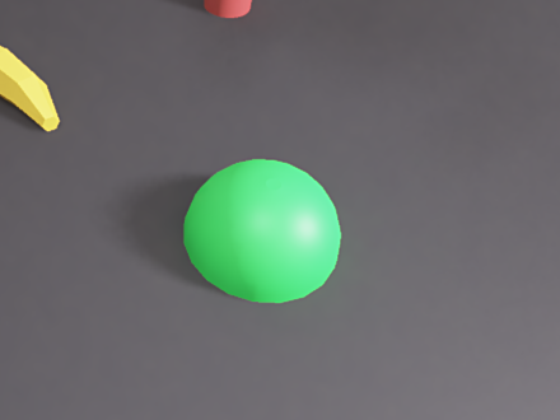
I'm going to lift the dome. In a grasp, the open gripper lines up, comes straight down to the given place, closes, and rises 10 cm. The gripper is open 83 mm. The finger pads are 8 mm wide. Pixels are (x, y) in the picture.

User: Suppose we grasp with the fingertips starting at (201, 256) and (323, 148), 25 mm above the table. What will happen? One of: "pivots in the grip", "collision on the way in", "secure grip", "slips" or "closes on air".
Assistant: slips
